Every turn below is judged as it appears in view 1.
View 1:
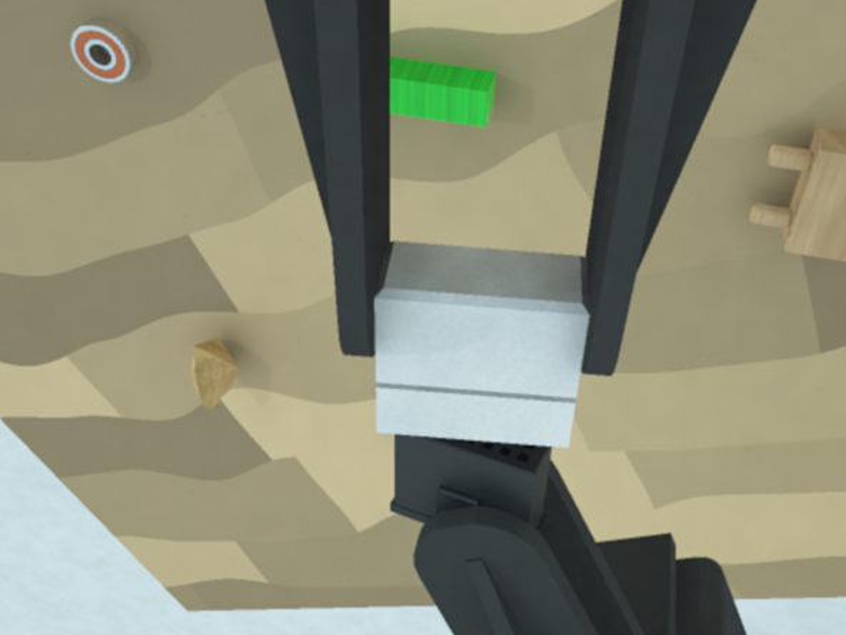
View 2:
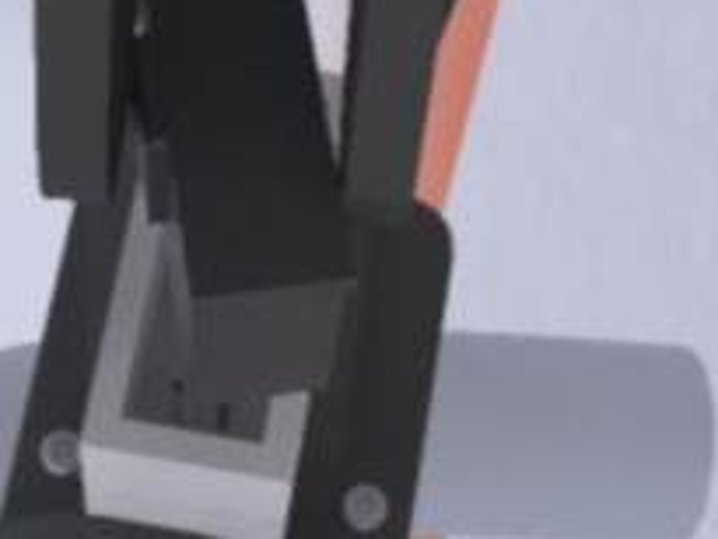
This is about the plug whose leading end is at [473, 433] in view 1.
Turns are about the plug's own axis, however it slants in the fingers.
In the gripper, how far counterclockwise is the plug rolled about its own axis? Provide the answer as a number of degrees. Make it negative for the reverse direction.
-13
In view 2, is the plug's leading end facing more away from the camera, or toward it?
away
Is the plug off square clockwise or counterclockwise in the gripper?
clockwise
